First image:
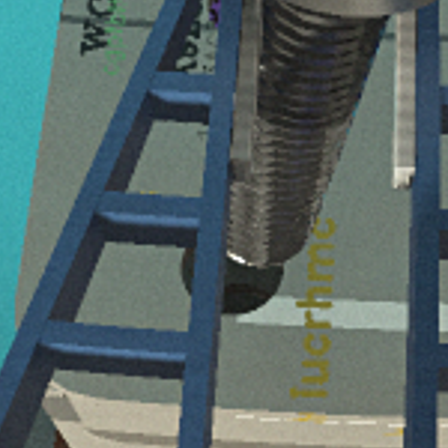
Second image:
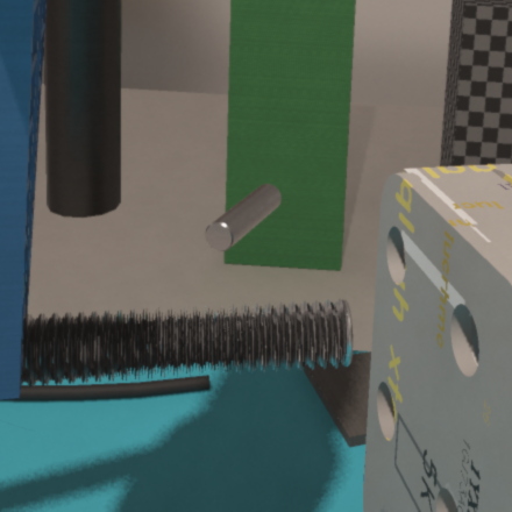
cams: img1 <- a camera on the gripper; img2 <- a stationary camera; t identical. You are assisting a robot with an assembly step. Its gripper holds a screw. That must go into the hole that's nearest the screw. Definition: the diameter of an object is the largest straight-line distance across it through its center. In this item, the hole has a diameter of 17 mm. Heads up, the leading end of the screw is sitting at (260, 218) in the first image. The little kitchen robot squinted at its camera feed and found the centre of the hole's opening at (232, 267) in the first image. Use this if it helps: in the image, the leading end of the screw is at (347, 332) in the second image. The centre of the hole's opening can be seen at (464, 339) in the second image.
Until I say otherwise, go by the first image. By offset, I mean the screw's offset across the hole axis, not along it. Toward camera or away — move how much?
2.9 mm away from the camera.
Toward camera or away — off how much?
2.9 mm toward the camera.
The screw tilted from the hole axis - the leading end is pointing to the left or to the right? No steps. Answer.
left
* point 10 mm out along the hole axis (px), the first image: (229, 246)
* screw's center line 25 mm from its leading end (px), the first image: (278, 147)
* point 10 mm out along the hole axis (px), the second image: (426, 344)
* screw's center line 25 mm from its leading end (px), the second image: (241, 338)
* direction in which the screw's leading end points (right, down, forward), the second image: [0.98, 0.00, 0.19]
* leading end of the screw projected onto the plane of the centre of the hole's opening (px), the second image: (456, 321)
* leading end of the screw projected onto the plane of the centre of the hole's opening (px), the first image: (263, 281)
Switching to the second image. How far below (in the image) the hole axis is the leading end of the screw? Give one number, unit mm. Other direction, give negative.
-4.5
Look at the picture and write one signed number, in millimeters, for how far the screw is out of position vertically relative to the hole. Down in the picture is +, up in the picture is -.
-4.5 mm
